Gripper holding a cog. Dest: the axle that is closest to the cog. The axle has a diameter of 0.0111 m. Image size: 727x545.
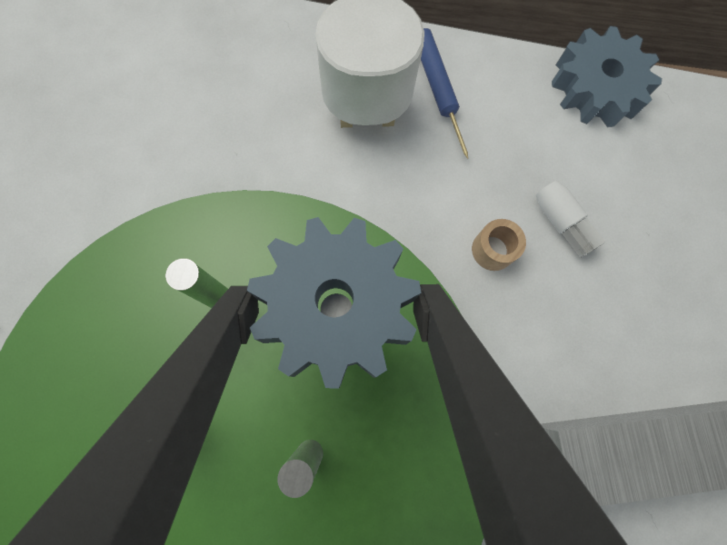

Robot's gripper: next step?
It's lined up and straight, so slide it straight on.
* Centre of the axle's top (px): [336, 309]
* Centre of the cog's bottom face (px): [335, 305]
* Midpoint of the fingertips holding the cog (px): [336, 297]
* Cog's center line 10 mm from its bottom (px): [334, 300]
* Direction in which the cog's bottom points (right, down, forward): [-0.03, 0.24, 0.97]
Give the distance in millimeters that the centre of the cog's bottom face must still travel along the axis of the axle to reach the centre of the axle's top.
Can't tell exactly when looking along the axis: probably 0 to 11 mm. A side view would settle it.
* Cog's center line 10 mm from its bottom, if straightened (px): [334, 300]
